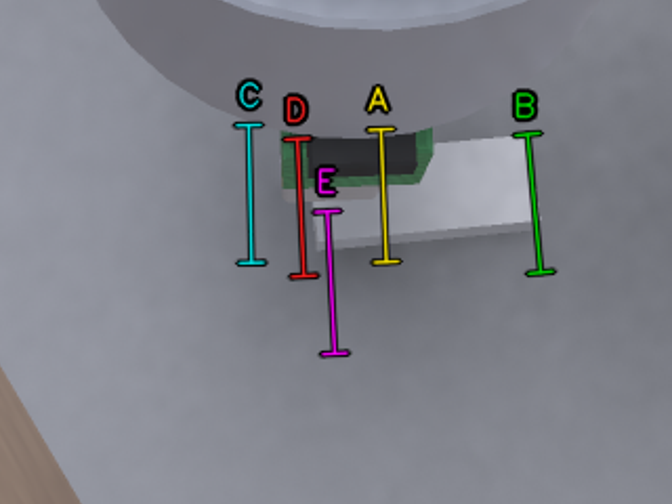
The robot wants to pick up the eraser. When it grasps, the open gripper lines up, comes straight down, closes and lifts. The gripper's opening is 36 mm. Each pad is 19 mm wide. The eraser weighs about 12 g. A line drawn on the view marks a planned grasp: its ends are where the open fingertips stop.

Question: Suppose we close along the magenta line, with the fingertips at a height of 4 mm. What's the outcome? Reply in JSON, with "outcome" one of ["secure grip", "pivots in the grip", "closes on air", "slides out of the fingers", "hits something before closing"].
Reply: {"outcome": "hits something before closing"}
